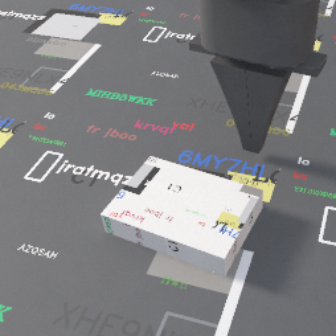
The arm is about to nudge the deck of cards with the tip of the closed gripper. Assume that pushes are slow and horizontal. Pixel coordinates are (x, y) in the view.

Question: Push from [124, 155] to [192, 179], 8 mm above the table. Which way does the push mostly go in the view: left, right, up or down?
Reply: right

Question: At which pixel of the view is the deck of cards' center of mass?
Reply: [184, 211]

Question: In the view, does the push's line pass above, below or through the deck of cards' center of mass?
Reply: Above it

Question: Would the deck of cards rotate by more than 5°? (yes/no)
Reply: yes
